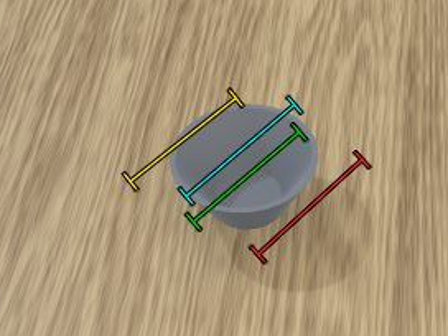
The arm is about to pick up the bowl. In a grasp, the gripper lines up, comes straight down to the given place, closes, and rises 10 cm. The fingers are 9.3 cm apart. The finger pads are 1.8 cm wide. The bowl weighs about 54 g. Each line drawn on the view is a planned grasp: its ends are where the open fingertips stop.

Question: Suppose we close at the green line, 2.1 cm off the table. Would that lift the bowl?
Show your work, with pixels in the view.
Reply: Open fingertips: (193, 221) and (299, 132)
Way in: clear.
The fingers overlap it by 1.8 cm from their tips.
Width at the pads: 8.5 cm
Once gripped, the pads press on it head-on.
Weight: about 54 g
Center of mass: (246, 179), 0.1 cm horizontally from the middle of where it's gripped
The pads can hold that.
Answer: Yes
